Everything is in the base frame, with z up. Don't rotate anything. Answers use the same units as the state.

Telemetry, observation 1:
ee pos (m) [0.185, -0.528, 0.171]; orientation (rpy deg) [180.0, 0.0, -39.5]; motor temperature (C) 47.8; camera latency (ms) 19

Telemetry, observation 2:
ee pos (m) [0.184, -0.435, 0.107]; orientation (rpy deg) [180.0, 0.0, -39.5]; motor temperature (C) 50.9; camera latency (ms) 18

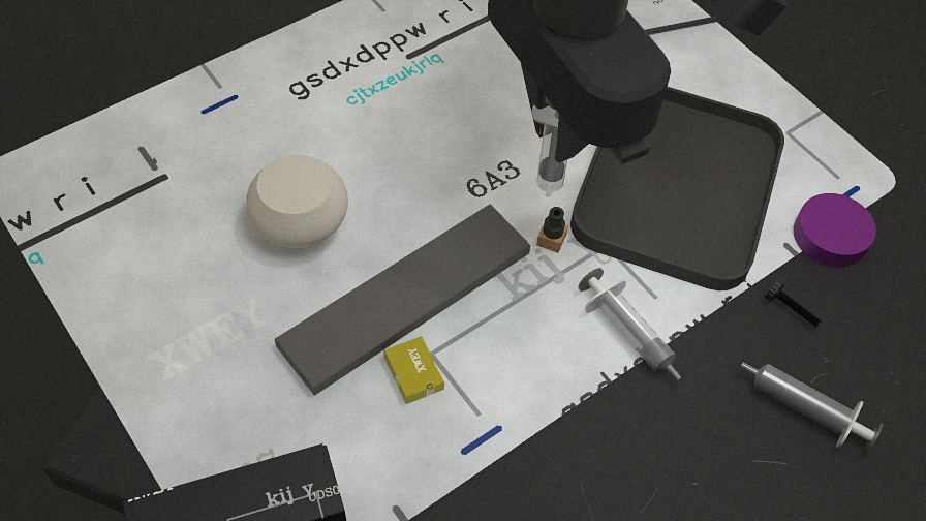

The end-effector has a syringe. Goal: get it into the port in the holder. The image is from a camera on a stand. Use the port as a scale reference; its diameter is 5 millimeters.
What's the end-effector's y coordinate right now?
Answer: -0.435 m
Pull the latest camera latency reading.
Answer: 18 ms
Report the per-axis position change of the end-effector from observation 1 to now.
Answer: [-0.001, 0.093, -0.064]
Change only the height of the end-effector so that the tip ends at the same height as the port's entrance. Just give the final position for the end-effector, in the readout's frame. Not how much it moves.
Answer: [0.184, -0.435, 0.081]
